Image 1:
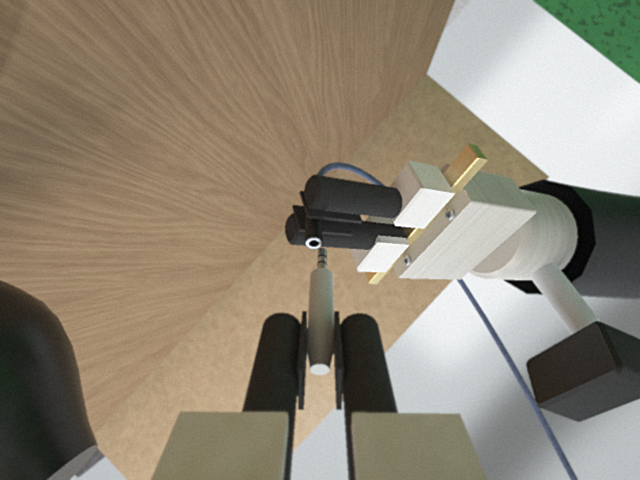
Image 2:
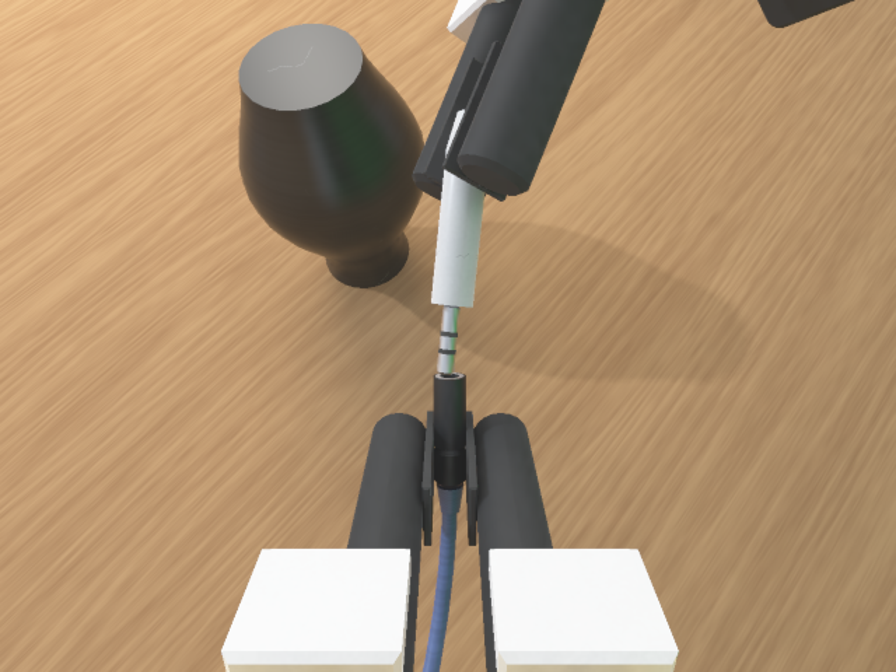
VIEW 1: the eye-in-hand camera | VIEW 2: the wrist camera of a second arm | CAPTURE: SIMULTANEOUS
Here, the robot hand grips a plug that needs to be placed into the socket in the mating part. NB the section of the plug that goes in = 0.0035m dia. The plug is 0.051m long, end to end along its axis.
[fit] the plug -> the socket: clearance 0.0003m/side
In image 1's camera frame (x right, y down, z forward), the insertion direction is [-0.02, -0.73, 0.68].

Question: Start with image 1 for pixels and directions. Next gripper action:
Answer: Swing the plug's rear end 7° away from the camera, pivoting on its tip. Shift the plug 3.2 mm left and 2.4 mm toward the camera. Then guide it straight in.
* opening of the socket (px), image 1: (313, 243)
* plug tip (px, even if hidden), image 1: (322, 250)
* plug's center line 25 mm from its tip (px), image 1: (321, 299)
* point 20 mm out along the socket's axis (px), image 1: (314, 286)
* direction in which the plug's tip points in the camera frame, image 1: [0.02, -0.63, 0.77]
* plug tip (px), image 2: (444, 374)
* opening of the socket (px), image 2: (449, 376)
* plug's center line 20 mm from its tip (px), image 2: (455, 274)
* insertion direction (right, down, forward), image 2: [0.00, 0.99, 0.16]
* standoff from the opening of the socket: 1.4 mm
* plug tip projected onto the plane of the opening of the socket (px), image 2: (445, 380)
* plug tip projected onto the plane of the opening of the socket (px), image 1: (322, 247)
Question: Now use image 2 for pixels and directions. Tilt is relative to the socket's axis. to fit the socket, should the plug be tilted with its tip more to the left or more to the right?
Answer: right
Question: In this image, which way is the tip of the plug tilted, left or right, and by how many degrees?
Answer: Left, 6 degrees
